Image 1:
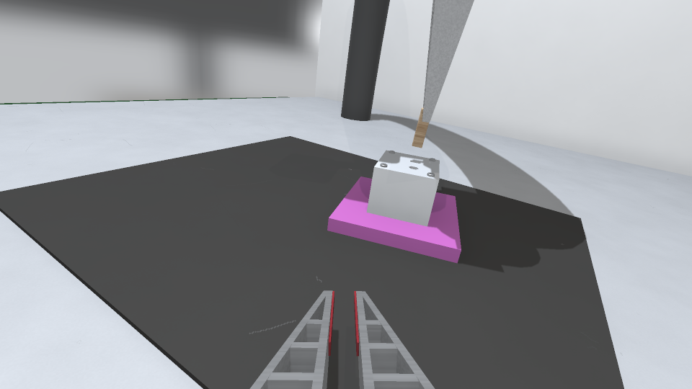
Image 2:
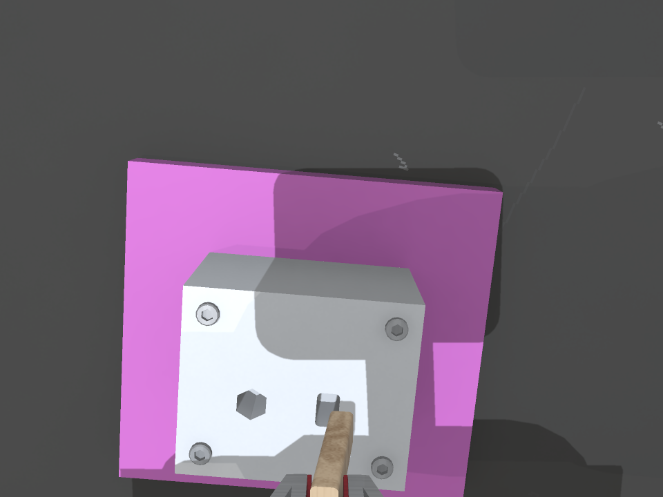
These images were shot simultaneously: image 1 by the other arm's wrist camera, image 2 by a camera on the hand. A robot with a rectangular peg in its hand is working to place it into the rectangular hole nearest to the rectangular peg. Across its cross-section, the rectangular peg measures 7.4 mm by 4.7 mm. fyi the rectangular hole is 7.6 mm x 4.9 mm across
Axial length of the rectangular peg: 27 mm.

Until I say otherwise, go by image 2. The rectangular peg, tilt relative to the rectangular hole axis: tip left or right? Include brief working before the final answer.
Tip at (341, 428)
20 mm back along its center line: (329, 483)
If it were straight, that would be at (342, 479)
The difference has a component of 13.5 px left
At about 5.79 px/mm, that's 13.5 / 5.79 = 2.3 mm
Its rear end leans asin(2.3 / 20) = 7° that way, so its tip points right
=> Right
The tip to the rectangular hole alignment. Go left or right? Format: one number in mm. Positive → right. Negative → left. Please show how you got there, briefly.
Tip at (341, 428), rectangular hole at (327, 410)
Gap along the axis ≈ 11.2 mm
Pushed straight in, it lands at (340, 405)
Its miss has a component of 13.4 px right
Scale that way ≈ 4.67 px/mm
Offset = 13.4 / 4.67 = 2.9 mm
=> -2.9
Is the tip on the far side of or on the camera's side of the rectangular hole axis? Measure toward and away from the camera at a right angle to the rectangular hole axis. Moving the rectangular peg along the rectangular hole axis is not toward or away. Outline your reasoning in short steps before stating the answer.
Image 2: tip at (341, 428), rectangular hole at (327, 410)
Image 1: tip at (417, 146), rectangular hole at (415, 161)
Let g be the gap along the axis, d the offset away from image 2's camera, and s the offset to the right in image 2
s ≈ 2.9 mm
In image 2 it looks 3.5 mm out along the axis: 0.4 g + 0.91 d - 0.02 s = 3.5
In image 1 it looks 11.5 mm out along the axis: 0.97 g + 0.02 d + 0.26 s = 11.5
Solving: g = 11.1 mm, d = -1.0 mm
=> Camera's side
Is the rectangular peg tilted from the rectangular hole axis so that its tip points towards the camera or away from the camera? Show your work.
If it were straight, the rectangular peg would be seen about 25° from end-on
It's seen about 28° from end-on
Its rear end leans 28 - 25 = 3° away from the camera, so its tip points towards the camera
=> Towards
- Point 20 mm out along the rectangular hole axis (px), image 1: (421, 135)
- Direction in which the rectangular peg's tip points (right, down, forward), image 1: [-0.14, 0.86, 0.50]
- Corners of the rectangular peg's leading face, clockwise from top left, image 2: (329, 410), (353, 412), (352, 445), (329, 444)
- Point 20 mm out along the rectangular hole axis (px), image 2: (326, 454)
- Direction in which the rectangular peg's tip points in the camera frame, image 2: [0.12, -0.24, 0.96]
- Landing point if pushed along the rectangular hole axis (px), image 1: (413, 160)
